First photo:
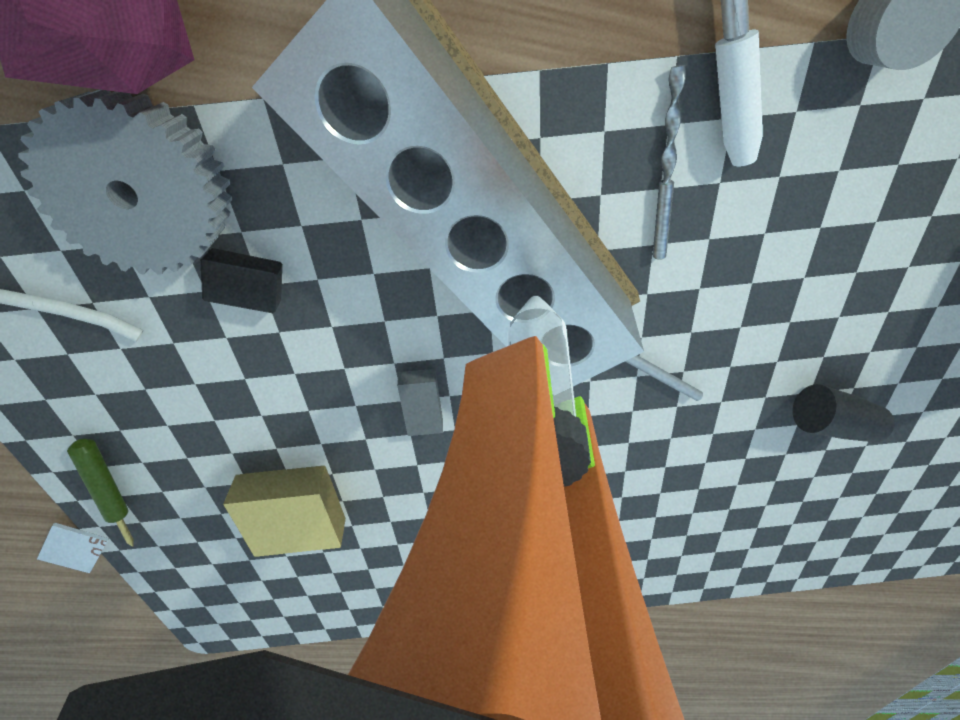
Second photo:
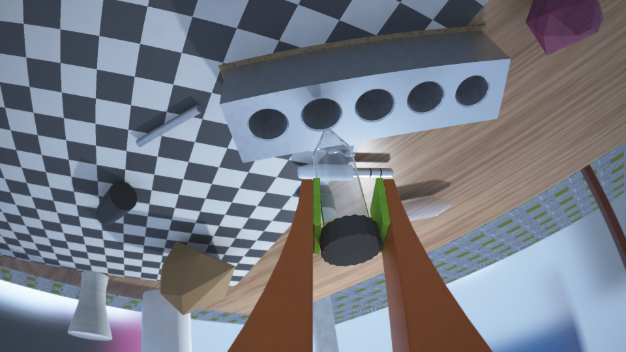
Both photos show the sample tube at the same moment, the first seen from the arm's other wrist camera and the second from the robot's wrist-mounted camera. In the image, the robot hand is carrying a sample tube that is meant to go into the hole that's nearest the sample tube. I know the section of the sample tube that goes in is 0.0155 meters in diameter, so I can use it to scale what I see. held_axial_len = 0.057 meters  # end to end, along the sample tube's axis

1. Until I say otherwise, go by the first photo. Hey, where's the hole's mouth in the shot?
(525, 299)

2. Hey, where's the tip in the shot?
(535, 301)

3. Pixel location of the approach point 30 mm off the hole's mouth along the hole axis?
(526, 366)

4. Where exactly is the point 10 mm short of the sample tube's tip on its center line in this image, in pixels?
(536, 322)

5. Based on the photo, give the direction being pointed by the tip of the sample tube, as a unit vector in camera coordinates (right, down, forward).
[0.05, -0.66, 0.75]

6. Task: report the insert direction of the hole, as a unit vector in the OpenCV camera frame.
[0.05, -0.66, 0.75]

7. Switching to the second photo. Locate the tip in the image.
(327, 132)

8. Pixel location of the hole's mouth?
(321, 115)

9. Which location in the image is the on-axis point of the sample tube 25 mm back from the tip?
(336, 176)

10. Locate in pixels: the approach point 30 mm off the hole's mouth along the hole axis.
(332, 166)

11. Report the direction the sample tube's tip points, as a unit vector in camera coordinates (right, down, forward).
[-0.11, -0.73, 0.68]

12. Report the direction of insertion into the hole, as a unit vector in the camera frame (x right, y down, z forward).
[-0.11, -0.73, 0.68]

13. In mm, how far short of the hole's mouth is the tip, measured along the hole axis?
6.1 mm

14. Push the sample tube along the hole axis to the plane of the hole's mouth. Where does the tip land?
(325, 122)

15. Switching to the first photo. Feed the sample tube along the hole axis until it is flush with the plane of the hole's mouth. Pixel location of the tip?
(535, 289)

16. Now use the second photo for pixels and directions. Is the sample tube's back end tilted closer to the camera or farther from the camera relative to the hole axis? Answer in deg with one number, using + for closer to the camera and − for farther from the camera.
0

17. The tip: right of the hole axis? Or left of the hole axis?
Right

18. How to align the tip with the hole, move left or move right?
Left

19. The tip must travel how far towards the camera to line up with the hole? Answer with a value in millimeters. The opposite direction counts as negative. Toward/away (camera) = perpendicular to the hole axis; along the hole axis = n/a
4.5

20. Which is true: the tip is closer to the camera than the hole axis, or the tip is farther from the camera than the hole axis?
Farther

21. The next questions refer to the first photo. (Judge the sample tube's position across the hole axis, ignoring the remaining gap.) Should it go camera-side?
No.

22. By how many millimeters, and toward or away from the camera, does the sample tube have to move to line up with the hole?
3.4 mm away from the camera.

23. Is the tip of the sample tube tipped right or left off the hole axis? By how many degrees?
0°
